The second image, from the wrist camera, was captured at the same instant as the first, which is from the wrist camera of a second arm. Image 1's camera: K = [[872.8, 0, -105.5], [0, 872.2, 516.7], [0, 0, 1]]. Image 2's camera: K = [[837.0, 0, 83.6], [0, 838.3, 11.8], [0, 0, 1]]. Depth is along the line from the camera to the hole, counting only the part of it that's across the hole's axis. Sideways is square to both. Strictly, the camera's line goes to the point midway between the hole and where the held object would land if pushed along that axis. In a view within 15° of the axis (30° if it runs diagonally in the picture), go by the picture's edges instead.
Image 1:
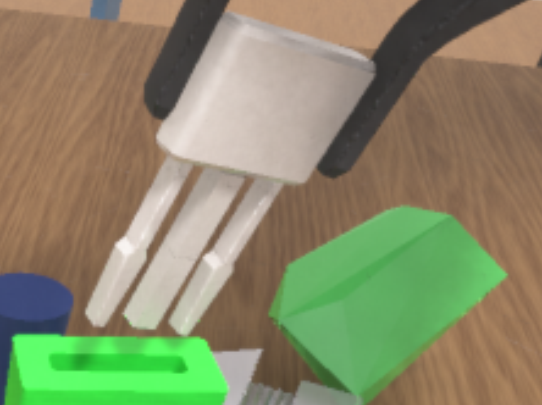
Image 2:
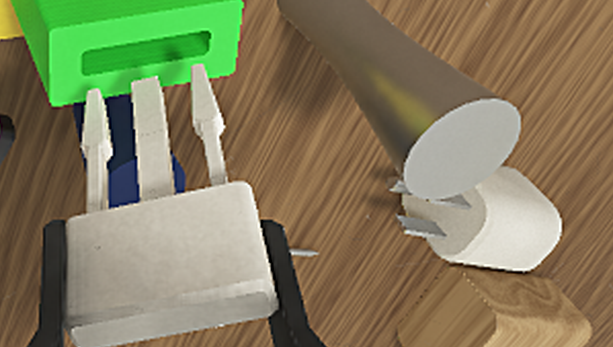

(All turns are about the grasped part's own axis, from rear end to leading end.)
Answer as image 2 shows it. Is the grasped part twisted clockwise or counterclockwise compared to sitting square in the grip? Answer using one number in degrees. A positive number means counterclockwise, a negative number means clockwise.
17
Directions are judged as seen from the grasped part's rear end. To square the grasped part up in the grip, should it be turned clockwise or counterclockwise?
clockwise
